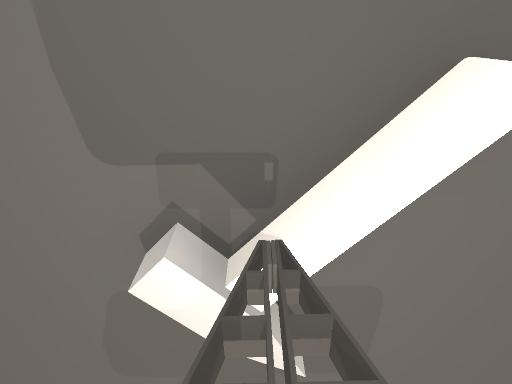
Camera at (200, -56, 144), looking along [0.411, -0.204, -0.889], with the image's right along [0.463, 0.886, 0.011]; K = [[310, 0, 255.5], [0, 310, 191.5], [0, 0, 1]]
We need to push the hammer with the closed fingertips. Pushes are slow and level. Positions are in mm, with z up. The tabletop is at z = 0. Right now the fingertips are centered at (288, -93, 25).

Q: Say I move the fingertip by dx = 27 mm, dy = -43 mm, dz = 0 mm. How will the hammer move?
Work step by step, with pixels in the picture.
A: The push goes from (270, 253) to (222, 317).
In the picture, it goes mostly down.
The center of mass is at (230, 292). Projected to the push's height, it's at (229, 306).
The push's line passes through the center of mass.
Pushing down, through the center of mass, slides it with almost no turn.
Answer: It slides along with almost no turn.

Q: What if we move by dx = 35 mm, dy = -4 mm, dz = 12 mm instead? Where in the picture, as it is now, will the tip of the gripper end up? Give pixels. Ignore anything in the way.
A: (295, 321)

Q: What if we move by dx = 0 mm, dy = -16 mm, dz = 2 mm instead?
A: (240, 269)
